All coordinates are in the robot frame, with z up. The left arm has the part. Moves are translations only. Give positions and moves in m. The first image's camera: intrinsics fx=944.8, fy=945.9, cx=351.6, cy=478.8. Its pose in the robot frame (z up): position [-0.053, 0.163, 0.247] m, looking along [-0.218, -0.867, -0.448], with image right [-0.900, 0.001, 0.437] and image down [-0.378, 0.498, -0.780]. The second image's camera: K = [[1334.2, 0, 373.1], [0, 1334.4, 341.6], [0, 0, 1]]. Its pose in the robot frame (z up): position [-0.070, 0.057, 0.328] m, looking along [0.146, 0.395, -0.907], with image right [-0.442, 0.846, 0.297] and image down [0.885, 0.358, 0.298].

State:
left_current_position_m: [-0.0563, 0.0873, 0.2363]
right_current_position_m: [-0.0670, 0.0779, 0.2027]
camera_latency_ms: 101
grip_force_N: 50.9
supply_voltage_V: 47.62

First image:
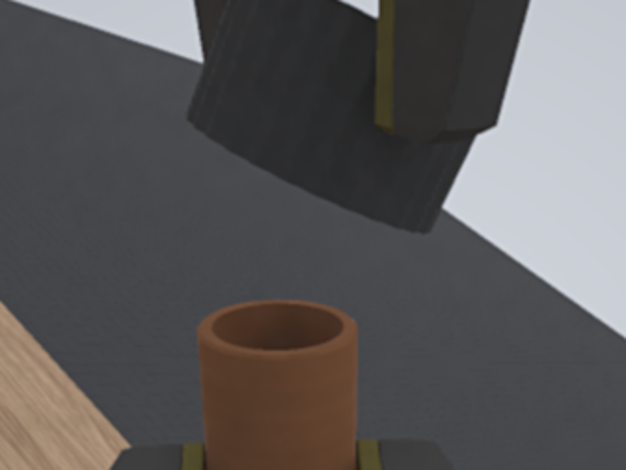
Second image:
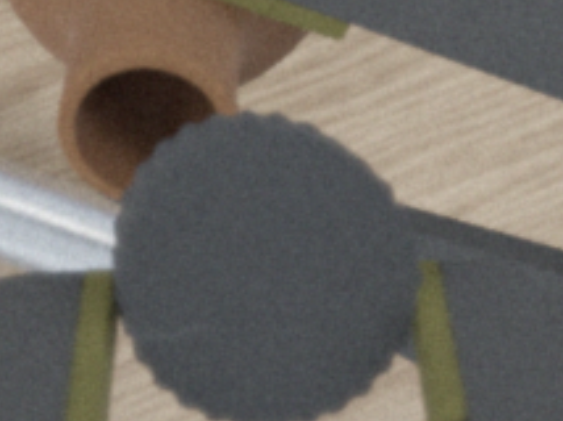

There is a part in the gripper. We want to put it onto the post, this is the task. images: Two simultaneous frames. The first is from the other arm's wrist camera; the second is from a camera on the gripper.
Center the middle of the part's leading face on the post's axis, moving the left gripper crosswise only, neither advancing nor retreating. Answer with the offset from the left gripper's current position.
[0.0032, -0.0076, -0.0015]
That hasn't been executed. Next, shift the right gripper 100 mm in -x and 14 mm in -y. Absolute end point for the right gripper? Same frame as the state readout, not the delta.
[-0.1670, 0.0639, 0.2027]
